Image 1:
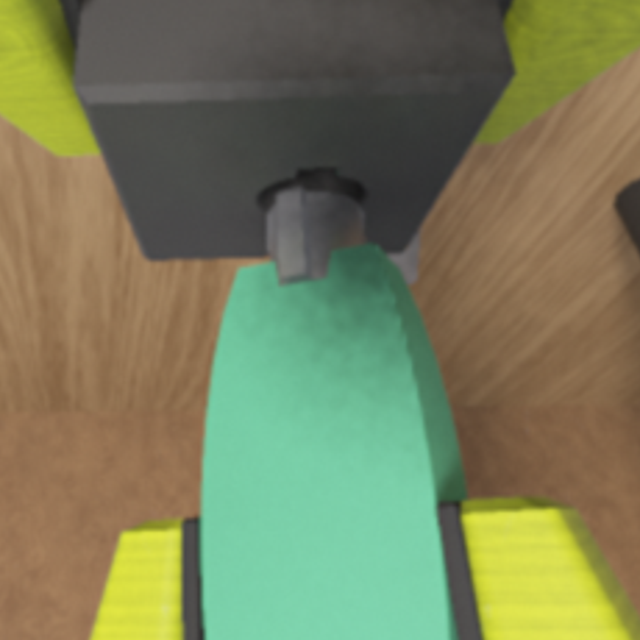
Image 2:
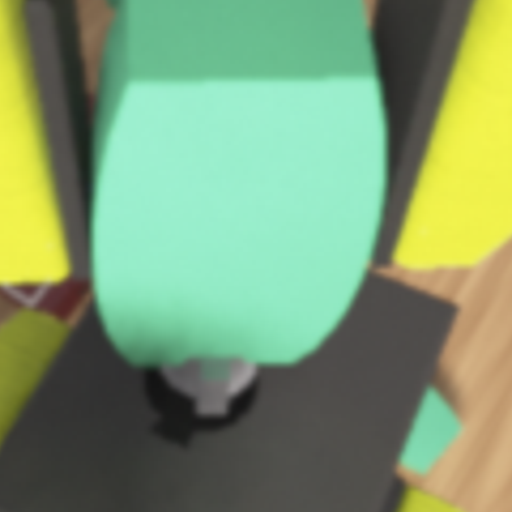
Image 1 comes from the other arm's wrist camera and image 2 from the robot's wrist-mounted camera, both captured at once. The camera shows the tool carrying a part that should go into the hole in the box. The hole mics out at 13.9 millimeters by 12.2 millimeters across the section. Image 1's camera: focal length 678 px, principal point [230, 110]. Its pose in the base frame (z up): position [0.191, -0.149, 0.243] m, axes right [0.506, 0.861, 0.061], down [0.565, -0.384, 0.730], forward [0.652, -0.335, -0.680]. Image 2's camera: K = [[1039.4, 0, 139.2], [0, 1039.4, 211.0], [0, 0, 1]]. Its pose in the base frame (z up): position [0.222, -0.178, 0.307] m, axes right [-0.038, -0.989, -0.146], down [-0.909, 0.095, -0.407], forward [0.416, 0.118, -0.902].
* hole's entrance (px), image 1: [311, 198]
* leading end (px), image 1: [314, 211]
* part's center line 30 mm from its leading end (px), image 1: [335, 511]
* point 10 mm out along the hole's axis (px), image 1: [319, 286]
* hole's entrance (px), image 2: [201, 376]
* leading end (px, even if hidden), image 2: [207, 352]
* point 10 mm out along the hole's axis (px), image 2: [205, 333]
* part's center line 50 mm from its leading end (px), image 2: [246, 47]
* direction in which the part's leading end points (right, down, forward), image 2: [0.00, 0.52, 0.85]
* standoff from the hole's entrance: 0 mm
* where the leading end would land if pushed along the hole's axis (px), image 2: [207, 354]
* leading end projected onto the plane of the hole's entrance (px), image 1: [314, 207]
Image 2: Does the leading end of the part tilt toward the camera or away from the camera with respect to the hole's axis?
away
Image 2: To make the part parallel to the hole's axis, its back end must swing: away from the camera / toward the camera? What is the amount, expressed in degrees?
away, 3°
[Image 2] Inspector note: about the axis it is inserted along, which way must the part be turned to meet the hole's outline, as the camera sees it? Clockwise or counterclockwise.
clockwise
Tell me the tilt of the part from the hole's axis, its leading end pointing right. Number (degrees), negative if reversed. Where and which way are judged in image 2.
-1
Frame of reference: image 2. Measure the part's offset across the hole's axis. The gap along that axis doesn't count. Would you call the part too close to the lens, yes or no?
No
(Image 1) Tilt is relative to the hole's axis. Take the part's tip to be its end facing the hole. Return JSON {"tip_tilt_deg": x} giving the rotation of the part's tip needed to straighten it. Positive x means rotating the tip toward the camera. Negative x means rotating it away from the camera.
{"tip_tilt_deg": 2}
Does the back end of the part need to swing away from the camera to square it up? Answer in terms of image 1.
Yes
